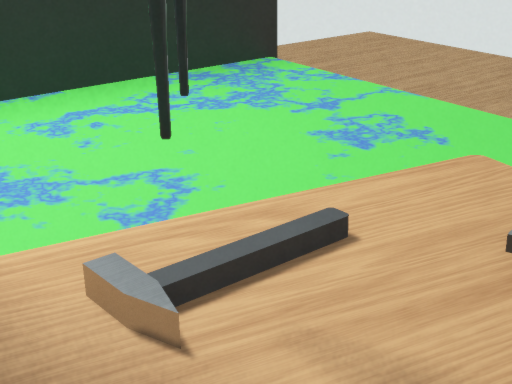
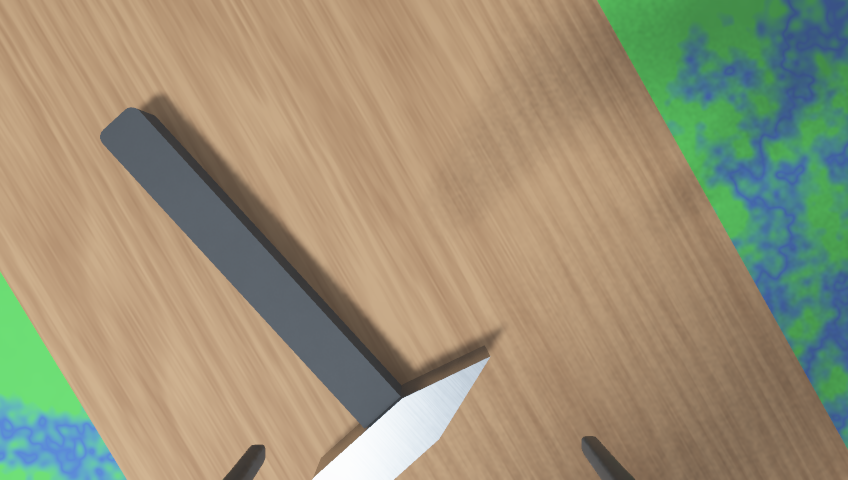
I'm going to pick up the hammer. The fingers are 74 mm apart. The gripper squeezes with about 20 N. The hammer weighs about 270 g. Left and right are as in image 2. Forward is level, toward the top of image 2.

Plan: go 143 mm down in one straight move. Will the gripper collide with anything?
Yes.
